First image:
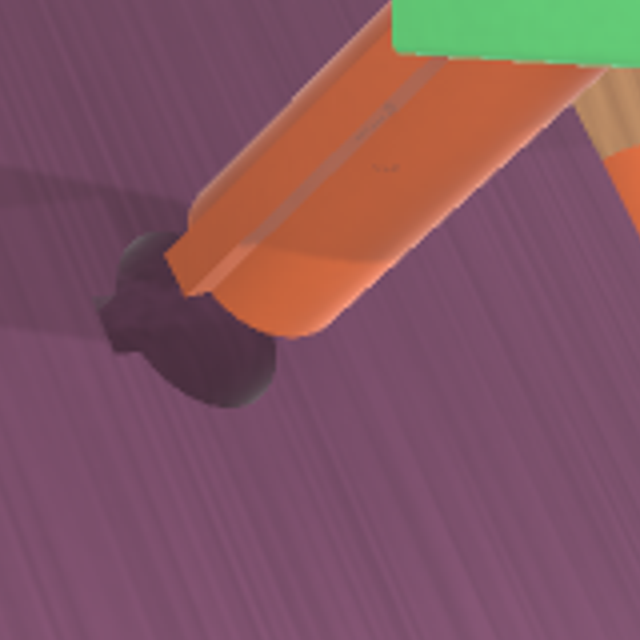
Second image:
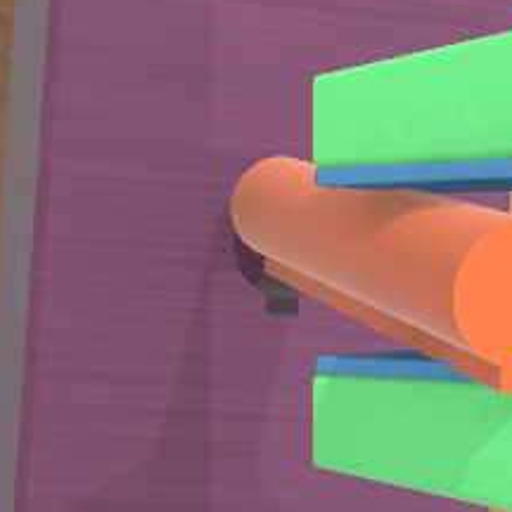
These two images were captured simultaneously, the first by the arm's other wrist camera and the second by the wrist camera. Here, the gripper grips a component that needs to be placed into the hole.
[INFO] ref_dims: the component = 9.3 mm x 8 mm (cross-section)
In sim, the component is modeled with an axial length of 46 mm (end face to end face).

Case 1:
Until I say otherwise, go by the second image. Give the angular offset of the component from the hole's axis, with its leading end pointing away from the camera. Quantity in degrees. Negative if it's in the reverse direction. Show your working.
If it were straight, the component would be seen about 17° from end-on
It's seen about 17° from end-on
Its tail end leans 17 - 17 = 0°
So: 0
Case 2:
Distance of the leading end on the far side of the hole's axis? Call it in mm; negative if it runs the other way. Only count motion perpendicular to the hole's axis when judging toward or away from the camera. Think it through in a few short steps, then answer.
The second image: leading end at [279, 206], hole at [286, 245]
The first image: leading end at [266, 255], hole at [197, 318]
Let g be the gap along the axis, d the offset away from the second image's camera, and s the offset downward in the second image
s ≈ -3.1 mm
In the second image it looks -0.4 mm out along the axis: 0.29 g + 0.96 d + 0.04 s = -0.4
In the first image it looks 4.0 mm out along the axis: 0.78 g - 0.16 d - 0.61 s = 4.0
Solving: g = 2.5 mm, d = -1.0 mm
So: -1.0
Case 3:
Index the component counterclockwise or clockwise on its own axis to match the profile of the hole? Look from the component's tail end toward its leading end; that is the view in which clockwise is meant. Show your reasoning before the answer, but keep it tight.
Across its leading end, its midline runs from [277, 264] to [281, 148]
Matched to the hole, that would run from [273, 264] to [285, 148]
So it's rolled about 4° counterclockwise
So: Clockwise
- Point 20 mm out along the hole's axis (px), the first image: [504, 65]
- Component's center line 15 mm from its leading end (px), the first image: [459, 70]
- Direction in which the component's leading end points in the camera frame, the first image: [-0.54, 0.58, 0.61]
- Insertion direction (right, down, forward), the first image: [-0.64, 0.58, 0.51]
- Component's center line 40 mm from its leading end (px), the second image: [478, 278]
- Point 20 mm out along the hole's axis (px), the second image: [370, 241]
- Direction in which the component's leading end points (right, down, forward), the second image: [-0.26, -0.14, 0.96]
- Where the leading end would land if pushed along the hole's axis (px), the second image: [270, 208]
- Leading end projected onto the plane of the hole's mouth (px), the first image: [231, 284]
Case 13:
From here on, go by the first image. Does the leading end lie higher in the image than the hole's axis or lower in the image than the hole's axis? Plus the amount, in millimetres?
Higher, 0.2 mm
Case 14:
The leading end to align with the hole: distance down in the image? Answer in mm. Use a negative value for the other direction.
0.2
